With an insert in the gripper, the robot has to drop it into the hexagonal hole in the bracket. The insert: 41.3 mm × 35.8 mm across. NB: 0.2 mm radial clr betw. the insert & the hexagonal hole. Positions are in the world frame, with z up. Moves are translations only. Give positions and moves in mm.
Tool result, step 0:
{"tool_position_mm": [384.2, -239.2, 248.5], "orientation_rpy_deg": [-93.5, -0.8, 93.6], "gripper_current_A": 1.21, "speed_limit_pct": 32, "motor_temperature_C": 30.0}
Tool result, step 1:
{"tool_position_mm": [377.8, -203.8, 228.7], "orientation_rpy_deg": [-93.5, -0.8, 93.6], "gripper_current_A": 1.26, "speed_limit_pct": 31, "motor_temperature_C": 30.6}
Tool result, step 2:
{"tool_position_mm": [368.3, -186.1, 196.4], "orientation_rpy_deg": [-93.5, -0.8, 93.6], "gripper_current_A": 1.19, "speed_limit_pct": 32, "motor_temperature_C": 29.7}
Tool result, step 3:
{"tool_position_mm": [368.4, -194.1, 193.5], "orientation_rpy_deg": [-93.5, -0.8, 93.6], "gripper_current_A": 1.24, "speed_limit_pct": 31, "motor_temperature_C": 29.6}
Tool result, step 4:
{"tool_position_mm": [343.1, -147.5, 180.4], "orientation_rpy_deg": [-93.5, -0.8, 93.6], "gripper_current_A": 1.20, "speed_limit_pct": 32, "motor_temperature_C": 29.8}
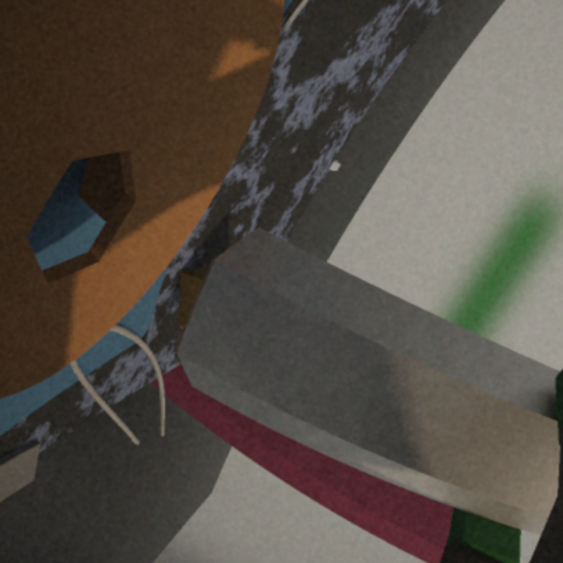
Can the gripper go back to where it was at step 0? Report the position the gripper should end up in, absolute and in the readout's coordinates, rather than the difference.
[384.2, -239.2, 248.5]
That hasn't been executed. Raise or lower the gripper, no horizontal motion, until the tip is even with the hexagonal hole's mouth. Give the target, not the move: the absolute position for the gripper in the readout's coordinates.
[343.1, -147.5, 132.8]
